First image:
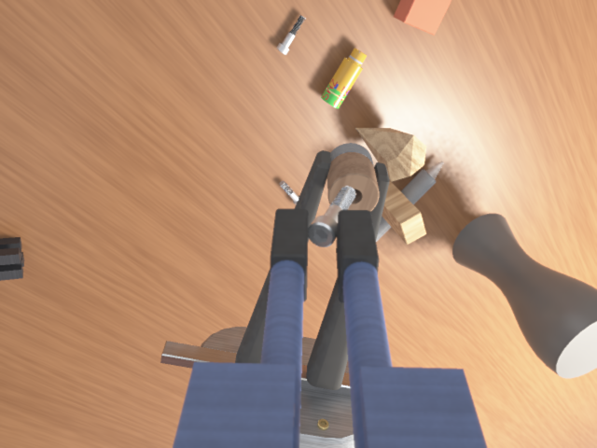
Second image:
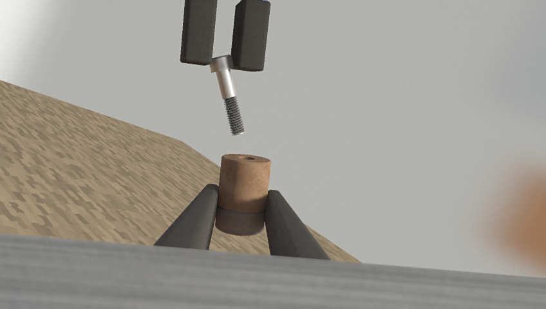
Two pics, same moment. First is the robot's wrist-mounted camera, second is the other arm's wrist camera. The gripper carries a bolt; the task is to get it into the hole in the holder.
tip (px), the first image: [348, 193]
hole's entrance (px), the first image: [353, 196]
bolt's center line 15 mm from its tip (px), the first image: [333, 216]
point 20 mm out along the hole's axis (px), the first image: [357, 230]
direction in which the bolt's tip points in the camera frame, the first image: [0.36, -0.49, 0.80]
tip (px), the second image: [238, 133]
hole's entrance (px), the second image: [246, 158]
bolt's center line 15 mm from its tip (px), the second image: [227, 89]
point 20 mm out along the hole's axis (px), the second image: [253, 97]
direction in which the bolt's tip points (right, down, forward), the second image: [0.22, 0.95, 0.21]
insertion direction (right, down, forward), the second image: [-0.11, 0.98, 0.14]
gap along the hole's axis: 7.3 mm
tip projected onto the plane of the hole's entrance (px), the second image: [236, 154]
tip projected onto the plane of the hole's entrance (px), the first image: [346, 181]

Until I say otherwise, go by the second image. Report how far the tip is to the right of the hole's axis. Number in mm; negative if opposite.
-3.6

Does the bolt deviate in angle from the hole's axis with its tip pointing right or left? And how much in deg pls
right, 19 degrees

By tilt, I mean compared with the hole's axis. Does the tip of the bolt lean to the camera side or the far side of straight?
It leans to the far side, by 4°.

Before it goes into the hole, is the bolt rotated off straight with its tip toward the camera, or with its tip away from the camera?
It's rotated with its tip away from the camera.

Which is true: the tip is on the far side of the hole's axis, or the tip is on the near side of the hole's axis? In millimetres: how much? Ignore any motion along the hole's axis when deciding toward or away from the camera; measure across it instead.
far side, 4.6 mm

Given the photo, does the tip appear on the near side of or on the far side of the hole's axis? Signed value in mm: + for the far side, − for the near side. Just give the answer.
4.6

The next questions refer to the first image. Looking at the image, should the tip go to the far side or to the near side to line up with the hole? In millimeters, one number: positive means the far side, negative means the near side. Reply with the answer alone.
5.6
